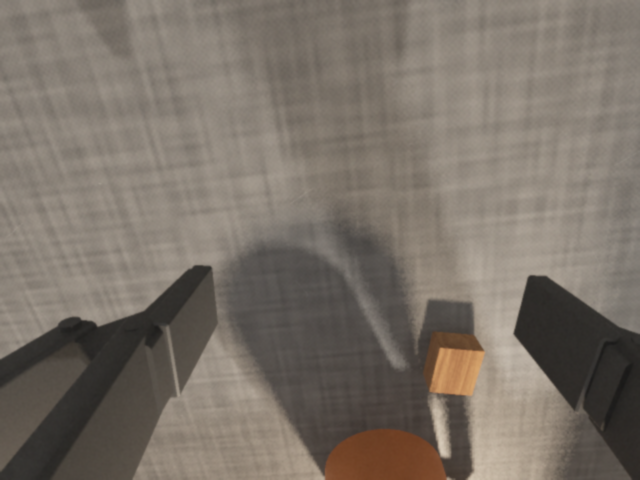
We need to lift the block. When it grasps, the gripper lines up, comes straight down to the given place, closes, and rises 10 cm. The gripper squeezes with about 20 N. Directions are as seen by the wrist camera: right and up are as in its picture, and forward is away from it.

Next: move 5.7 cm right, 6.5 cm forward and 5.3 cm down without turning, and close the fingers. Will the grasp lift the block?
No

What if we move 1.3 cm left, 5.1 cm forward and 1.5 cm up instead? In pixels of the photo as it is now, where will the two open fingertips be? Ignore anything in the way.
(219, 247) and (431, 254)

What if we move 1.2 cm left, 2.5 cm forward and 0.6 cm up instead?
(204, 270) and (455, 278)

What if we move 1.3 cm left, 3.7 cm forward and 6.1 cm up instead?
(212, 146) and (443, 151)

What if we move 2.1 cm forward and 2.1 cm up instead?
(231, 236) and (489, 243)

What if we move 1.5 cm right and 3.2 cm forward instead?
(271, 284) and (511, 291)

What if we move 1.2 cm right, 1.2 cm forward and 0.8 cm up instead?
(255, 269) and (532, 278)
